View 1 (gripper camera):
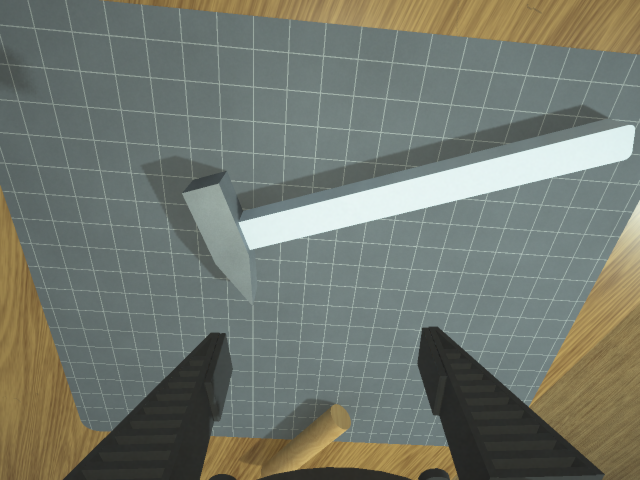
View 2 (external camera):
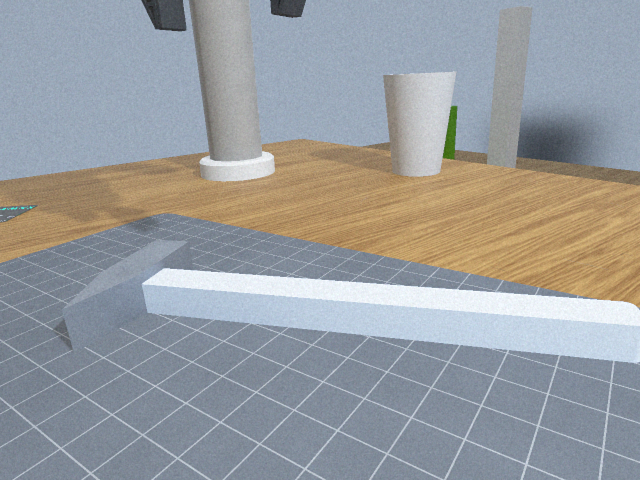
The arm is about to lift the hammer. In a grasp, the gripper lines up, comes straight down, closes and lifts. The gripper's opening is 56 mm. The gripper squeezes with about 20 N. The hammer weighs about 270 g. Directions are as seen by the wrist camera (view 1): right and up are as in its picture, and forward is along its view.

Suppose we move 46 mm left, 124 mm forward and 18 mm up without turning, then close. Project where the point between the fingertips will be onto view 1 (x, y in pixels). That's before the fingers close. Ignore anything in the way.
[248, 262]

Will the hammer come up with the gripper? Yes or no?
Yes

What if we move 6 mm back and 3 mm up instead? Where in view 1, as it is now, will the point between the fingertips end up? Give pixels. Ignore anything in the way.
[325, 344]

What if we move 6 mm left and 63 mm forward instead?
[309, 309]

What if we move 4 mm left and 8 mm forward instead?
[312, 341]

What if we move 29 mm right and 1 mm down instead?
[423, 353]

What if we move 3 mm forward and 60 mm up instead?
[324, 148]

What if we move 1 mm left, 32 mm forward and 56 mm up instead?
[321, 177]

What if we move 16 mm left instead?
[270, 348]

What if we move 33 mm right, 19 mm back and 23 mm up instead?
[461, 276]
